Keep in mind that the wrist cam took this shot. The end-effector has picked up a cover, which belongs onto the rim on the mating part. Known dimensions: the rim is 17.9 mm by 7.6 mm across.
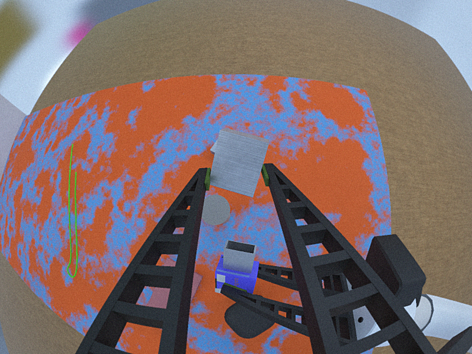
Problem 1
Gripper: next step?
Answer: Tilt the cover's rear end 9° left and 5° to the near side, pivoting on its leading end. Shift the cover 7.4 mm right and 14.2 mm to the near side. Then slide it straight on.
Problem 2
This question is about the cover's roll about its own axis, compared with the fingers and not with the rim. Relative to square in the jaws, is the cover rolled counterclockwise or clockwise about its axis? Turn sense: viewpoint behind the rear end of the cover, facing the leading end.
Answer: clockwise
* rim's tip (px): (240, 246)
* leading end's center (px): (232, 186)
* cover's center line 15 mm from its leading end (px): (239, 160)
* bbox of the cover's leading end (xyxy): [208, 176, 255, 197]
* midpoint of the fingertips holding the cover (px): (236, 169)
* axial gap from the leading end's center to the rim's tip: 31.1 mm
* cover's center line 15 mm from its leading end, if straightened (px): (234, 160)
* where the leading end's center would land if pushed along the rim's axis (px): (229, 229)
